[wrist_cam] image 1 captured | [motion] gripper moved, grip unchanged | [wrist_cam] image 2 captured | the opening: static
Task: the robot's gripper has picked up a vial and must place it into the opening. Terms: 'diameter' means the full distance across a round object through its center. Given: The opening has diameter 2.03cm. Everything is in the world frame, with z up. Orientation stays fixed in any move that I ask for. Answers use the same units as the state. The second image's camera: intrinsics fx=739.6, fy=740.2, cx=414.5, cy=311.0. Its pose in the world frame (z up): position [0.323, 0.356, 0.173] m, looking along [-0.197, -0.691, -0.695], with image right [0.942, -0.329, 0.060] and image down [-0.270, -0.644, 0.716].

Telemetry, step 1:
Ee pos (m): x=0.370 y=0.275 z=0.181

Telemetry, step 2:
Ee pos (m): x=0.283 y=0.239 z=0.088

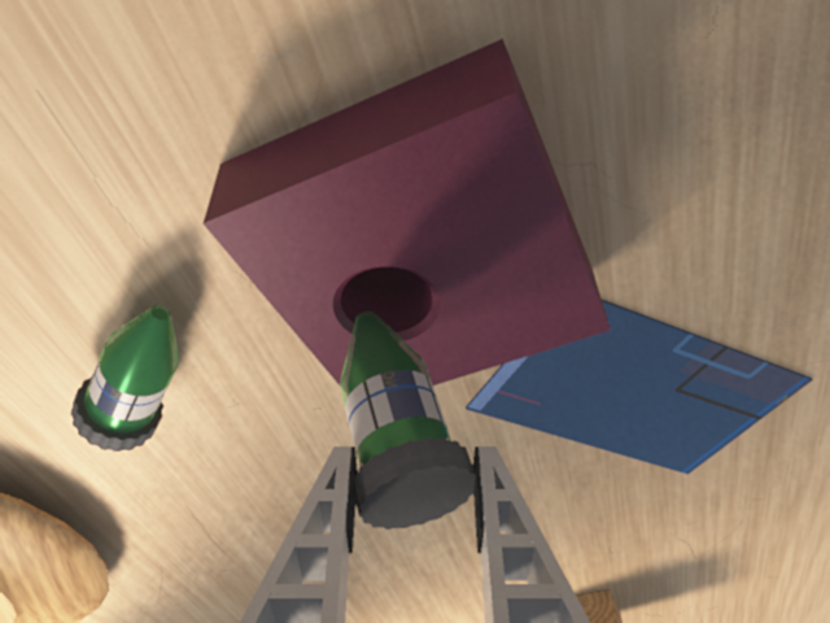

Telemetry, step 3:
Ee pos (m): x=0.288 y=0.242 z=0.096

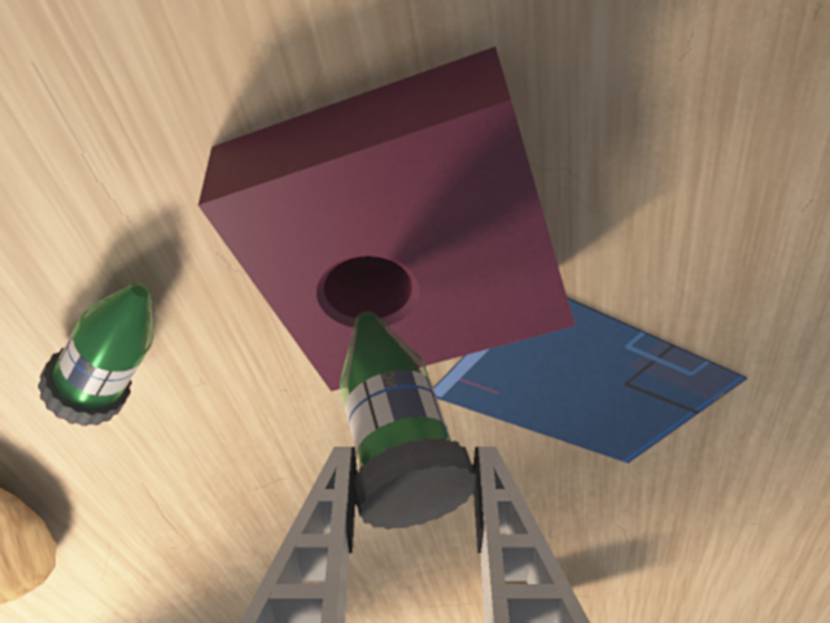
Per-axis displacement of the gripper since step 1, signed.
x=-0.082 y=-0.033 z=-0.085
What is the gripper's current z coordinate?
0.096
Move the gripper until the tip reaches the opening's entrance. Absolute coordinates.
x=0.289 y=0.242 z=0.088
